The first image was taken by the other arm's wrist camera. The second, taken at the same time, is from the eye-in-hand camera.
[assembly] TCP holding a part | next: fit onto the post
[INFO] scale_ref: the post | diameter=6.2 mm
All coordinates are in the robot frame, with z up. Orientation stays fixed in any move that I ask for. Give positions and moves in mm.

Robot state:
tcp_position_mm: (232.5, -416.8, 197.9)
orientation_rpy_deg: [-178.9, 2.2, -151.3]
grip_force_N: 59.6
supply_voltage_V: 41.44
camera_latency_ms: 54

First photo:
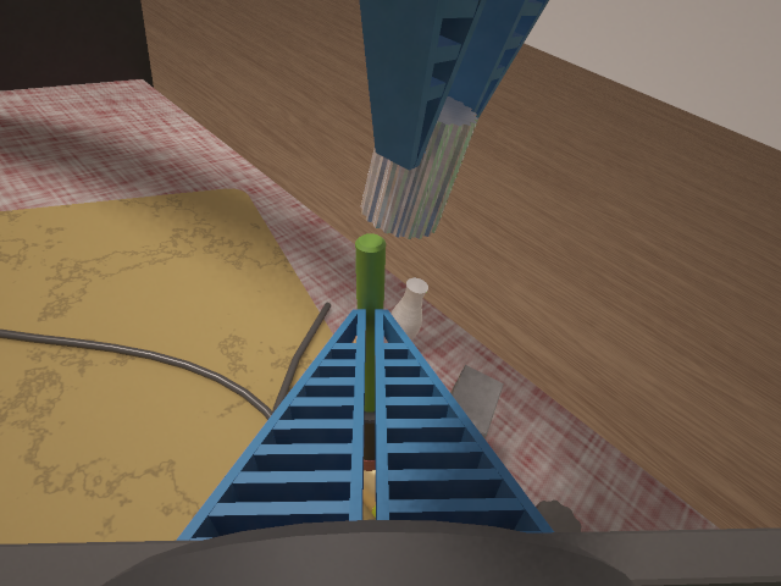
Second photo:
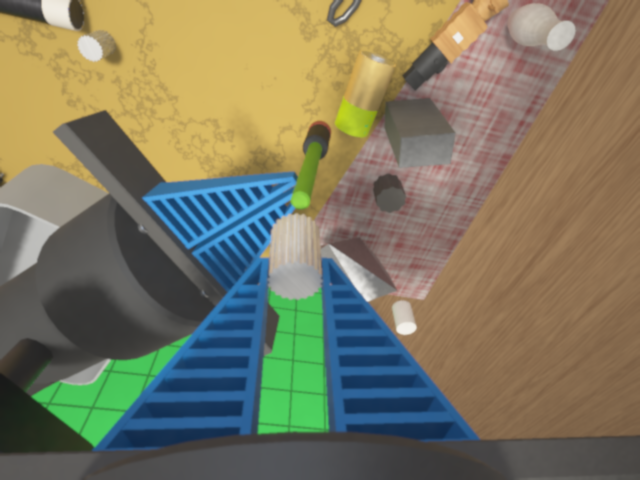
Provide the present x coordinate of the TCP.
232.5 mm
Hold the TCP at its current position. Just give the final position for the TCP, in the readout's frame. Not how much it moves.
(232.5, -416.8, 197.9)
